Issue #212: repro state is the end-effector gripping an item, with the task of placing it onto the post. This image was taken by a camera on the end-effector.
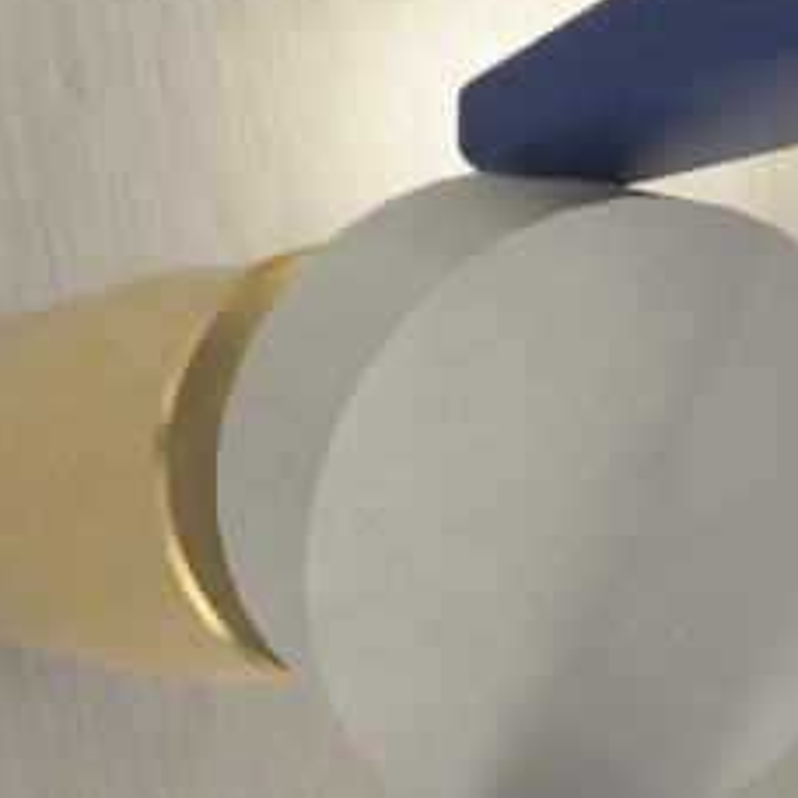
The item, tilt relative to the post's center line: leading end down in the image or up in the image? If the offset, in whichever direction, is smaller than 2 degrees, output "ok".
Up
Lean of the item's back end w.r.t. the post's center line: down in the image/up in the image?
Down
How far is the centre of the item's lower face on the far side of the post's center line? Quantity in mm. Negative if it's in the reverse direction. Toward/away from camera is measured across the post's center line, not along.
+1.4
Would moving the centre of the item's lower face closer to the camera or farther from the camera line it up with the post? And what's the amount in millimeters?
1.4 mm closer
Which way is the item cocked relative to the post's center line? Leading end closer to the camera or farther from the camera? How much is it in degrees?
10 degrees farther
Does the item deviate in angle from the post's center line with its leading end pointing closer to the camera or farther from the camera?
Farther
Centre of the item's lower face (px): [493, 464]
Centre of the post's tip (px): [367, 469]
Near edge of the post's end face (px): [166, 477]
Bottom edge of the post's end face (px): [376, 685]
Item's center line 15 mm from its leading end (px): [575, 512]
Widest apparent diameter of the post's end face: 436 px
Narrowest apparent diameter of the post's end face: 375 px
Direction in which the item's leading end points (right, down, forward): [-0.35, -0.30, 0.89]
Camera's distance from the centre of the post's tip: 15.6 cm
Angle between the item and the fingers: 18 degrees
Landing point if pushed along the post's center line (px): [379, 469]
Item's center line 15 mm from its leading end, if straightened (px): [605, 459]
